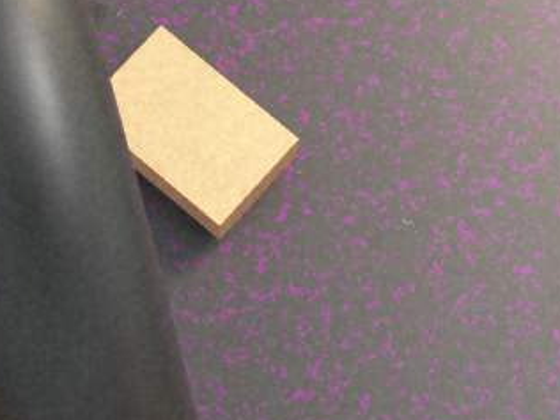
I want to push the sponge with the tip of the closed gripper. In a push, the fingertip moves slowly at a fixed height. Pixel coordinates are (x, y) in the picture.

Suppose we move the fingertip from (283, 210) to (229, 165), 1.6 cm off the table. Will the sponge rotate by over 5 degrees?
No.
